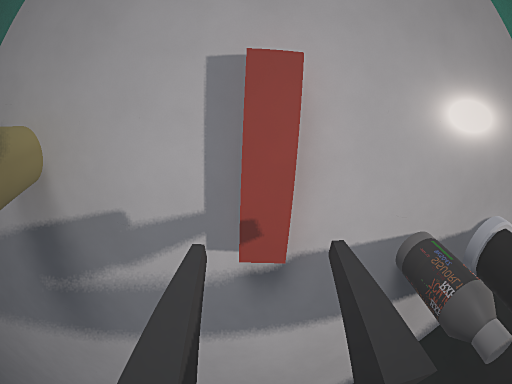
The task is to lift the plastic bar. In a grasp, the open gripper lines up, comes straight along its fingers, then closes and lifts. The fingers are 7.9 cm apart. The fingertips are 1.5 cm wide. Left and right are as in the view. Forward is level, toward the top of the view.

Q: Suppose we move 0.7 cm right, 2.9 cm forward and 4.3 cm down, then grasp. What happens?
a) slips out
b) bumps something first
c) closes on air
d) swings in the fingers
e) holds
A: e
